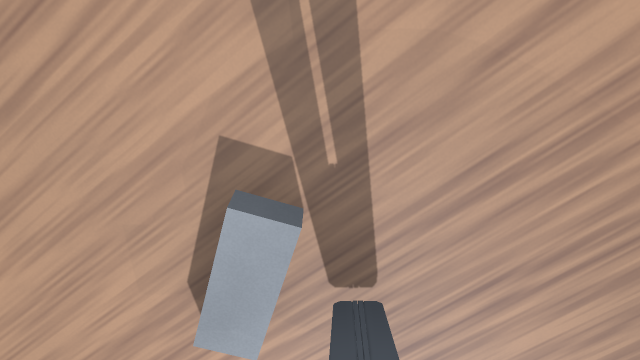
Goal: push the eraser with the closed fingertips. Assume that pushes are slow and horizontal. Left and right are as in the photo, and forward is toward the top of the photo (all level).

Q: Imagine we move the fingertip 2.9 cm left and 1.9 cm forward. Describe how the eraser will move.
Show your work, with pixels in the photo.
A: The push goes from (357, 306) to (264, 255).
In the photo, it goes mostly left.
The center of mass is at (246, 279).
The push's line passes above the center of mass.
Pushing left, above the center of mass, turns it counterclockwise.
Answer: It slides, and turns counterclockwise by about 30° (seen from above).
